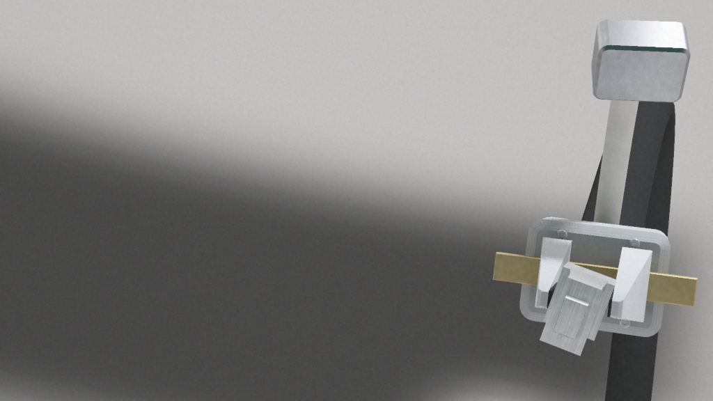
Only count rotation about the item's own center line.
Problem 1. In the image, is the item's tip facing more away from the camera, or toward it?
Toward
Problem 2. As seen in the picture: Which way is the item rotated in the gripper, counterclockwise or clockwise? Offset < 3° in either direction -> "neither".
Clockwise
